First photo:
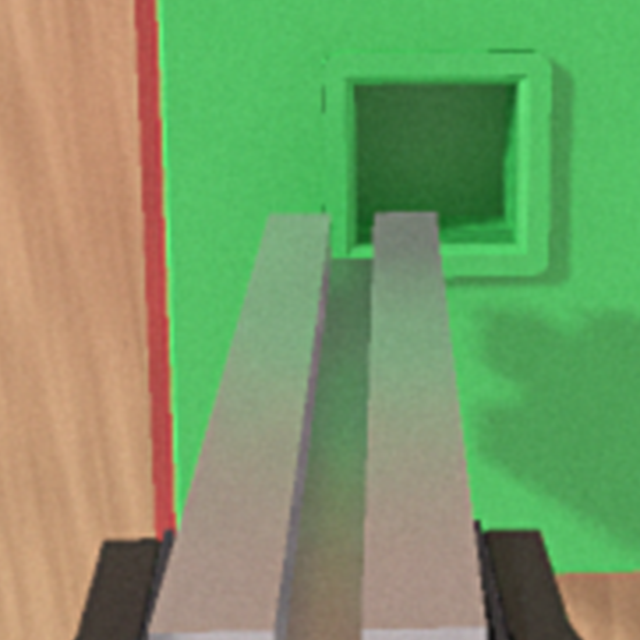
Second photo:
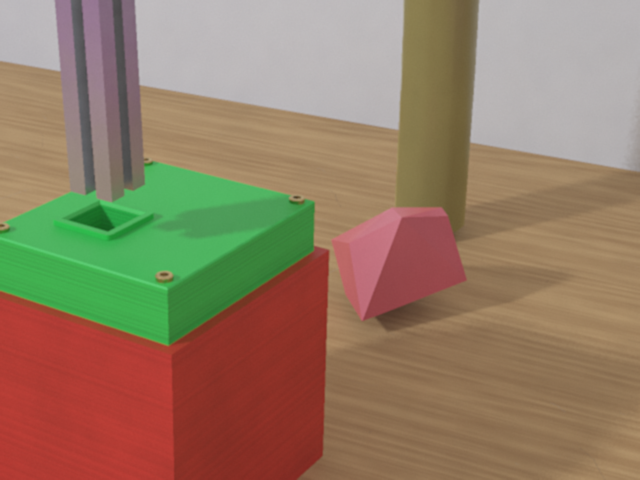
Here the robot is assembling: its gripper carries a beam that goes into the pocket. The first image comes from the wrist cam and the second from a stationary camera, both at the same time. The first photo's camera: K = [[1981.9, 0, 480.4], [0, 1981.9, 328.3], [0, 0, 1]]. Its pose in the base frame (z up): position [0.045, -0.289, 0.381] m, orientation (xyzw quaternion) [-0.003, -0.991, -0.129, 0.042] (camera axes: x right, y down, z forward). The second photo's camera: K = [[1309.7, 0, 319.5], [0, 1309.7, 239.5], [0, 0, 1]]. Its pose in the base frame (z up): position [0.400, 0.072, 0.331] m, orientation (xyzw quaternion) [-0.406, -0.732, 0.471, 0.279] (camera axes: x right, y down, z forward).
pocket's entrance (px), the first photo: x=437, y=166
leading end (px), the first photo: x=353, y=294
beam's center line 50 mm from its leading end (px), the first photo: x=345, y=416
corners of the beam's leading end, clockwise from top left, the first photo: x=269, y=213, x=435, y=212, x=436, y=372, x=272, y=374
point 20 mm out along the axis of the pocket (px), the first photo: x=447, y=196
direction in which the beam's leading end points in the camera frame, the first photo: [-0.05, -0.25, 0.97]
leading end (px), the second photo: x=108, y=187
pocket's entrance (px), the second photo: x=103, y=215
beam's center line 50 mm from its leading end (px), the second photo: x=99, y=61
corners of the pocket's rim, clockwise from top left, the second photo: x=65, y=218, x=100, y=201, x=141, y=212, x=107, y=230
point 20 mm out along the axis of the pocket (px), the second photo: x=101, y=168
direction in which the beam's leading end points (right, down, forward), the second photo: [-0.01, 0.90, 0.43]
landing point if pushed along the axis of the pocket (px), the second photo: x=109, y=231
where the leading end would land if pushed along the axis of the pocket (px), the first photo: x=350, y=260
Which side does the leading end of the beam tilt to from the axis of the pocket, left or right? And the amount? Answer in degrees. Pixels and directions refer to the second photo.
right, 1 deg
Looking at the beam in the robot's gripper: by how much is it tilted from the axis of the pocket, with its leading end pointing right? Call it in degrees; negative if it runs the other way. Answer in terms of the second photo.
+1
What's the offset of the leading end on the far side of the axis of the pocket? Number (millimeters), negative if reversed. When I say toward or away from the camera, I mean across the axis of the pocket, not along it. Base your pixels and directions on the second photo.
-16.6
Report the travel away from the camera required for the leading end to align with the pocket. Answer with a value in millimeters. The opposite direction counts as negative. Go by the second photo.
+16.6
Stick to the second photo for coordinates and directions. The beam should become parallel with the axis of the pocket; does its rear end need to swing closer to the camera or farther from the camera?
farther
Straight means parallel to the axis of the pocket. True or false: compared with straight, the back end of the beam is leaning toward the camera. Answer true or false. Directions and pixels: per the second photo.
true
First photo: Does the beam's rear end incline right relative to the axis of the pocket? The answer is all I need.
no
